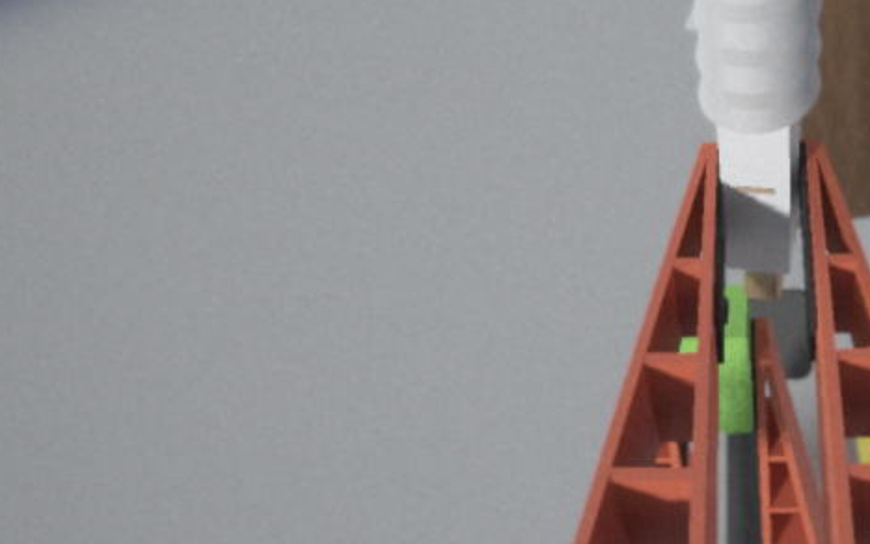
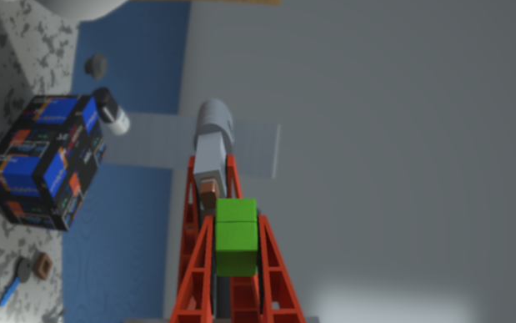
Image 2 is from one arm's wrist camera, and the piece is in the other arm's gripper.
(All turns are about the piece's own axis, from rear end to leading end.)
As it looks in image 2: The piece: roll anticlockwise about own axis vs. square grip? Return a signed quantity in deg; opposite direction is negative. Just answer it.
+9
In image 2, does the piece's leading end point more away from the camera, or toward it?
toward
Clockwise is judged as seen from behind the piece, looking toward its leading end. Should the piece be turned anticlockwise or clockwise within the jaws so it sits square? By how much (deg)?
anticlockwise, 9 degrees
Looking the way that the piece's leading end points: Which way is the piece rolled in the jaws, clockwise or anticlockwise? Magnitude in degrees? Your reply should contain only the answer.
clockwise, 9 degrees
